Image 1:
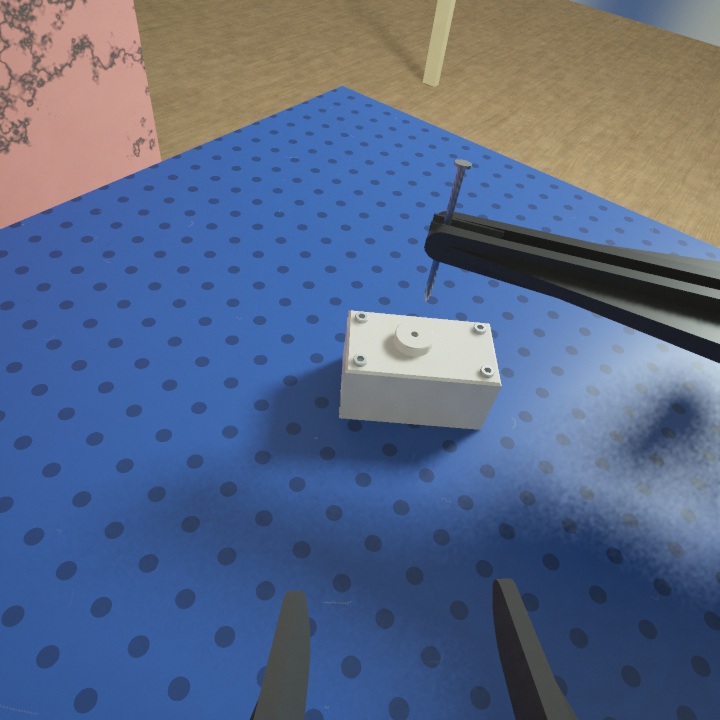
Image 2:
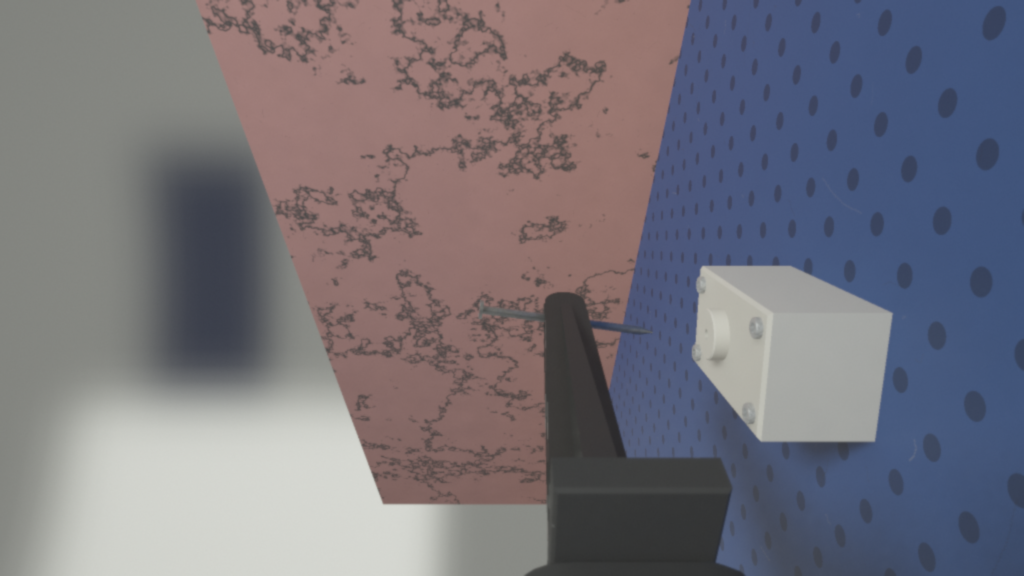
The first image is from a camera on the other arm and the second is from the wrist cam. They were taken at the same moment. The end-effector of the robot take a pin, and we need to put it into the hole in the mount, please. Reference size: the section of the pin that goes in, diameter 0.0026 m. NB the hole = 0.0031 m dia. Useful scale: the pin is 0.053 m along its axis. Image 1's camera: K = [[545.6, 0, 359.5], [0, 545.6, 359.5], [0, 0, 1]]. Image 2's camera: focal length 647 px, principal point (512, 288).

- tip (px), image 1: (425, 301)
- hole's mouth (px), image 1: (414, 334)
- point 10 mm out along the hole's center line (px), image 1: (419, 316)
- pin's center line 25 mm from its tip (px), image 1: (441, 242)
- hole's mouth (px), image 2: (706, 334)
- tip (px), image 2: (652, 332)
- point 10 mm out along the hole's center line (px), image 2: (673, 334)
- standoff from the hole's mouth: 16.9 mm
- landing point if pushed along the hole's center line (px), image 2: (707, 332)
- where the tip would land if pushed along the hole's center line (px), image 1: (417, 332)

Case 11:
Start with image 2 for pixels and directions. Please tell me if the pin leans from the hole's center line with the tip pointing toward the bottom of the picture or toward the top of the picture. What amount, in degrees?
7.4° down

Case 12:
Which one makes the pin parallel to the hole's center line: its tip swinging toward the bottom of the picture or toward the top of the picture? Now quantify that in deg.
7.4° up

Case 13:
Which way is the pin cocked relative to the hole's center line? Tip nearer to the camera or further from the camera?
further

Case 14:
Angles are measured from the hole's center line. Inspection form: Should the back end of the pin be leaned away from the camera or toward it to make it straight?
The back end should be leaned 4.9° away from the camera.

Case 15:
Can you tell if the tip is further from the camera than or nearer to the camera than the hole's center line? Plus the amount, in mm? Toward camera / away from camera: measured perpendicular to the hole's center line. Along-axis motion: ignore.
1.3 mm nearer

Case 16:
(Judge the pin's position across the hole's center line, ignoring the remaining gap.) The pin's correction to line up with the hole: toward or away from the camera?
Away

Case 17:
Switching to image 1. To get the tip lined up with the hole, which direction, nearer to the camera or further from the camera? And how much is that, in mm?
1.2 mm nearer

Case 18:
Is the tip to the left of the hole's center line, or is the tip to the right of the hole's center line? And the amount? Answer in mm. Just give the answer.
0.8 mm right

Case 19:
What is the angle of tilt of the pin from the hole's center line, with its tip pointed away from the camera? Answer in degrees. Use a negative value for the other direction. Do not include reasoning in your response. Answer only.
-8.9

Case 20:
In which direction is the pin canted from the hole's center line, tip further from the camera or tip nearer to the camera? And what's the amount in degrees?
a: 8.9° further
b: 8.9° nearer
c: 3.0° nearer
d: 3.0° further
b
